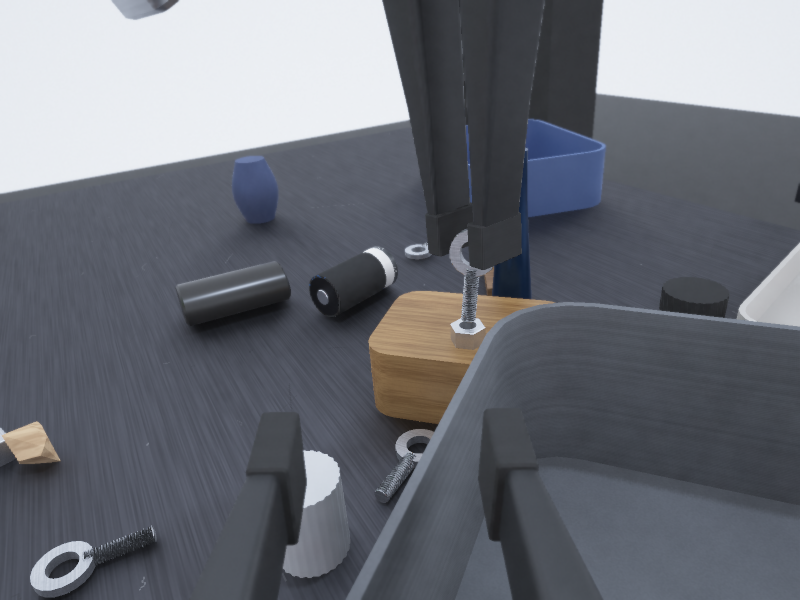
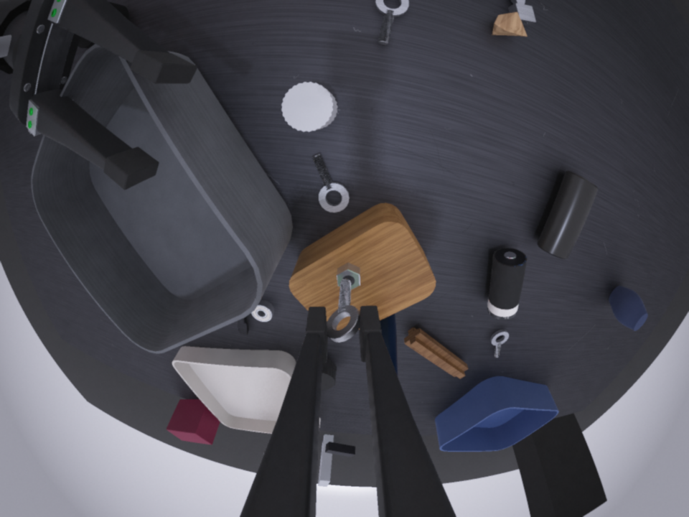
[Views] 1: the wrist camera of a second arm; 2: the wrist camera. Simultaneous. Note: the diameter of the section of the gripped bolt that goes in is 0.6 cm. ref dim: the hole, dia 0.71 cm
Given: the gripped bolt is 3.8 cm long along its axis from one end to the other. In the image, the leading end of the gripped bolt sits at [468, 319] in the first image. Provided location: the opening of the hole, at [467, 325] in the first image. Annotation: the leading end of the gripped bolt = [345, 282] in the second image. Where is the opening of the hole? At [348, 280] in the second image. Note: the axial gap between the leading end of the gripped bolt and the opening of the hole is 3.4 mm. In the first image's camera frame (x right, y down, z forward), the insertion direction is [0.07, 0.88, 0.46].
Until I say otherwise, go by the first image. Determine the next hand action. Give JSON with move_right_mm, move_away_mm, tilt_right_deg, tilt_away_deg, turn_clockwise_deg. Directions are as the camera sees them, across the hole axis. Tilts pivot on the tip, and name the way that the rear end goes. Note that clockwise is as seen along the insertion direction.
{"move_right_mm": -0.2, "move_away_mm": 1.7, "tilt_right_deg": -5, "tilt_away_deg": -5, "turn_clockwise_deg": 0}
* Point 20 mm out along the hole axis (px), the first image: [467, 280]
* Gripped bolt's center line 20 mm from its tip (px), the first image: [472, 273]
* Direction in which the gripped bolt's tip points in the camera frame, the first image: [-0.02, 0.92, 0.40]
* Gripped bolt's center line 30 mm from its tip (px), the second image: [343, 325]
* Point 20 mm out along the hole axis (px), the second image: [347, 303]
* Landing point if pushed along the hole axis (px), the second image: [346, 279]
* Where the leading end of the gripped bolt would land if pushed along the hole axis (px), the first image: [468, 327]
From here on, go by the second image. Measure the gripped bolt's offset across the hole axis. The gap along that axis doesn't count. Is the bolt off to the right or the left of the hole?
It's off to the left.
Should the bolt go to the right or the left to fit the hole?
It should go to the right.
